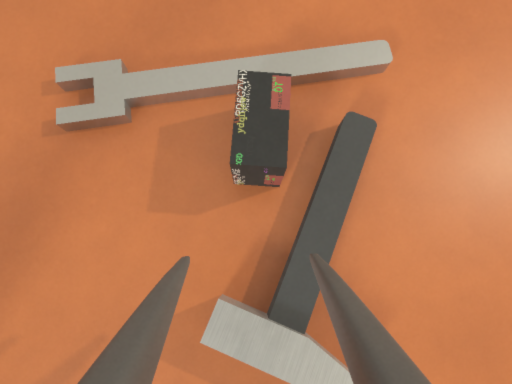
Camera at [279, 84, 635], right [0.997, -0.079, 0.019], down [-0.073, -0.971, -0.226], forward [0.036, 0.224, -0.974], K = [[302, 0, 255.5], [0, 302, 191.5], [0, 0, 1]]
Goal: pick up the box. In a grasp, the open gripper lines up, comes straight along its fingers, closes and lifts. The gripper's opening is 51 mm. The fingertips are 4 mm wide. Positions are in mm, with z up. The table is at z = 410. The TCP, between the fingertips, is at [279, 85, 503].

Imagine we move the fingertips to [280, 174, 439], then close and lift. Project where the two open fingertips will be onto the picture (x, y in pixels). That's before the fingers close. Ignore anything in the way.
[206, 130] and [279, 129]

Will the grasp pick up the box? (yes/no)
no
